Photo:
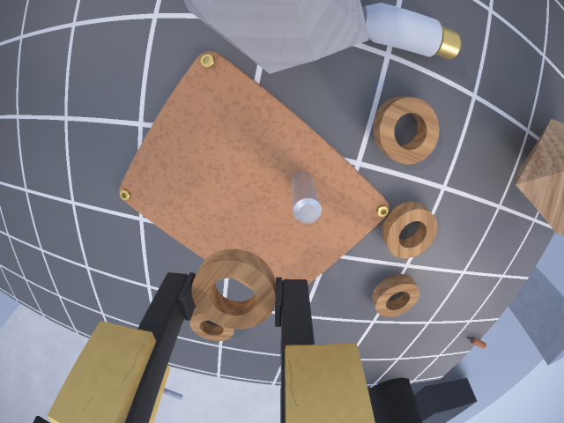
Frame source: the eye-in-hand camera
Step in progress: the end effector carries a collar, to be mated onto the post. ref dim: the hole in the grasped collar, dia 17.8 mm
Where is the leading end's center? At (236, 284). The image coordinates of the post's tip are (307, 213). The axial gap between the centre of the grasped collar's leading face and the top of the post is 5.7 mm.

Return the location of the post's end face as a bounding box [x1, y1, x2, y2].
[298, 204, 317, 221]
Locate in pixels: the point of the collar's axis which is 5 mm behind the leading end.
(234, 290)
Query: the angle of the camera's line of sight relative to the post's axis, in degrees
28
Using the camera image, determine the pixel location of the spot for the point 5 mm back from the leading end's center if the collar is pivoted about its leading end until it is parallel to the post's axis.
(234, 292)
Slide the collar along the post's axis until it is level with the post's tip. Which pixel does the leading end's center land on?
(238, 275)
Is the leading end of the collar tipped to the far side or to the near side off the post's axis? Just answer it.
Far side
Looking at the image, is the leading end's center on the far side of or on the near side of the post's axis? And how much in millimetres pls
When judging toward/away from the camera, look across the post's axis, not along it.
32.0 mm to the far side
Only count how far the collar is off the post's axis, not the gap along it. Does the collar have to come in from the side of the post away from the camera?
Yes
